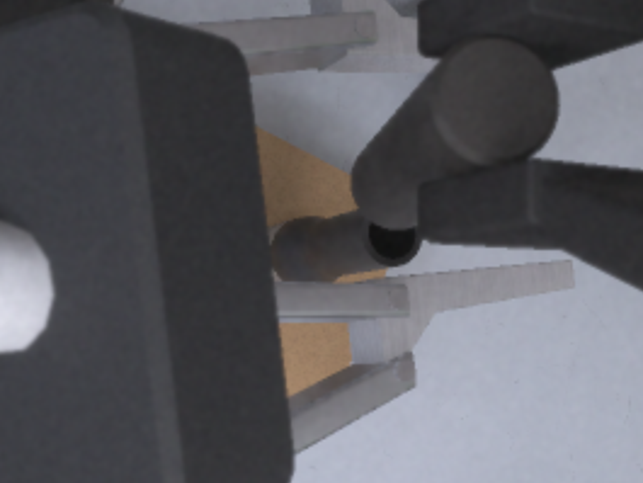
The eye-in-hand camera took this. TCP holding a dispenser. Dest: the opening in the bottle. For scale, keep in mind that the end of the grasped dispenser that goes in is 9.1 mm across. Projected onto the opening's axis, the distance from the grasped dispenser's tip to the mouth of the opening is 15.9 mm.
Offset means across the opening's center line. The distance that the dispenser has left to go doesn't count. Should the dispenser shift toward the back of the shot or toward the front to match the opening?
Toward the back

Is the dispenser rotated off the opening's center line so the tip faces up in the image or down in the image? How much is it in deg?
down, 4.4 degrees

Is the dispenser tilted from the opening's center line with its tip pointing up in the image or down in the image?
down

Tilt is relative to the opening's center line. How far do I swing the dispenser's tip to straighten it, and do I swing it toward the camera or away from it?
12.2°, toward the camera

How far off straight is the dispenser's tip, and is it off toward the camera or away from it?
12.2°, away from the camera
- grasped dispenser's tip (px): [361, 212]
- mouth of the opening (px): [392, 233]
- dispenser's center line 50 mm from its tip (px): [410, 171]
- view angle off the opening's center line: 24.3 degrees
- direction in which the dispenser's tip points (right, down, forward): [-0.22, 0.03, 0.98]
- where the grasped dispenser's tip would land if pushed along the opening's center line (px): [334, 220]
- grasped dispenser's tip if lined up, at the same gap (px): [422, 226]
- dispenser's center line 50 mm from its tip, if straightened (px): [474, 178]
